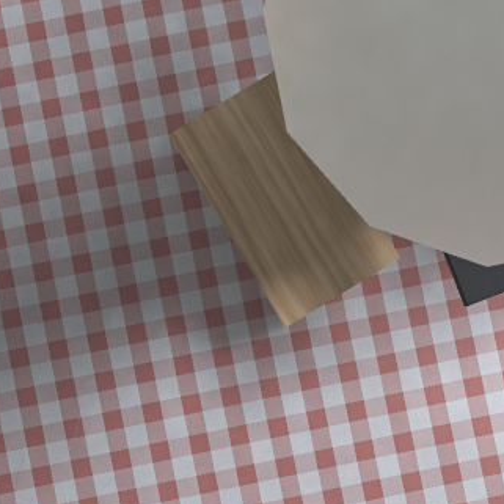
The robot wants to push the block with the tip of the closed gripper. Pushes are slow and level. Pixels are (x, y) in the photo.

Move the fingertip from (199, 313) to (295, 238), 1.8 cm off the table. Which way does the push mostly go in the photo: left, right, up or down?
right

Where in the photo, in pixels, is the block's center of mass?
(285, 200)

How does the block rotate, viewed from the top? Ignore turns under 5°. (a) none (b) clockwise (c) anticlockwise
c
